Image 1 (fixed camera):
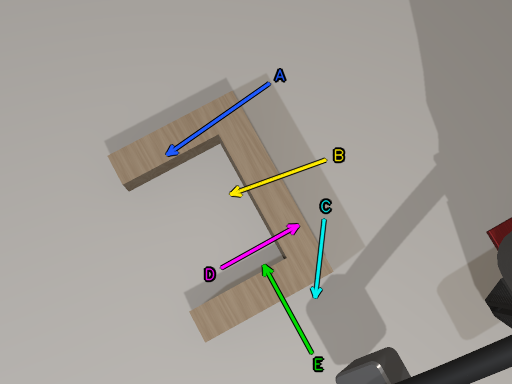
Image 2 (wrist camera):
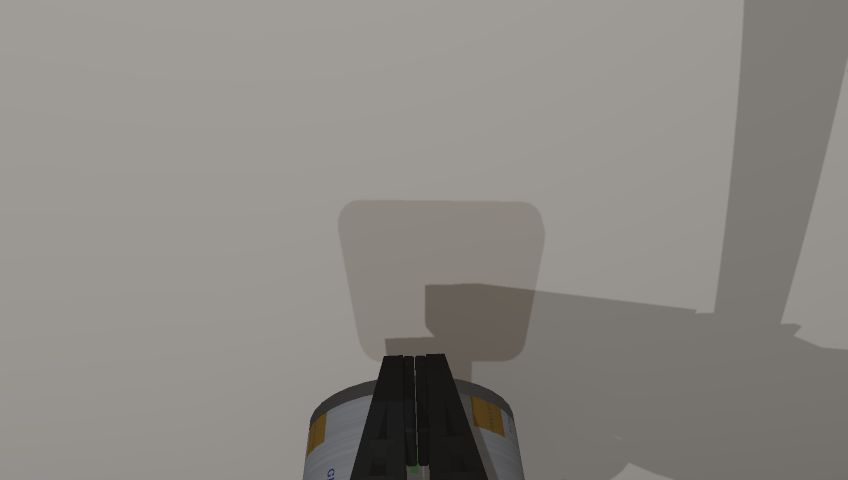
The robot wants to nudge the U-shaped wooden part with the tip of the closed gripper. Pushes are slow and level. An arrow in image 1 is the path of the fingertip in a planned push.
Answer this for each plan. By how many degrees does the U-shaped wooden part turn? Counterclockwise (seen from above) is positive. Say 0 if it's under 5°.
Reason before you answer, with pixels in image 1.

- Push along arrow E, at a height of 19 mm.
Center of mass: (235, 207)
Path: (311, 352) to (264, 266)
Looking along the push, its line passes 2 mm left of the center of mass.
That leaves almost no lever to turn it.
Answer: 0
